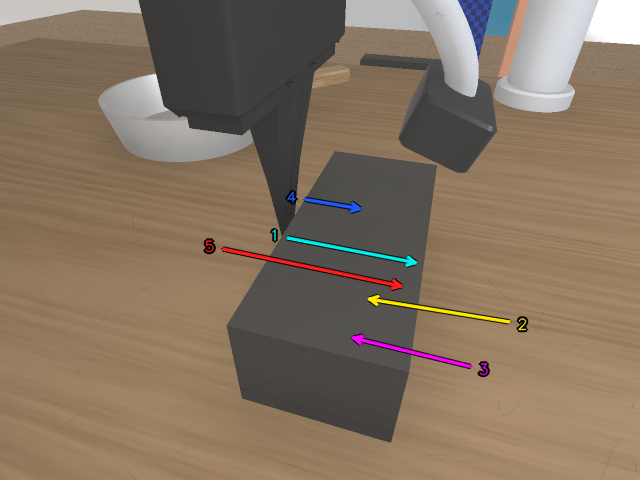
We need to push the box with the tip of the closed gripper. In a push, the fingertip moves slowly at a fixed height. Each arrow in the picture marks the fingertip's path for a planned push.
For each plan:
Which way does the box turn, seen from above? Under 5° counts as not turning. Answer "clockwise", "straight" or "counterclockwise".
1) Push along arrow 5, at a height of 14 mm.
straight
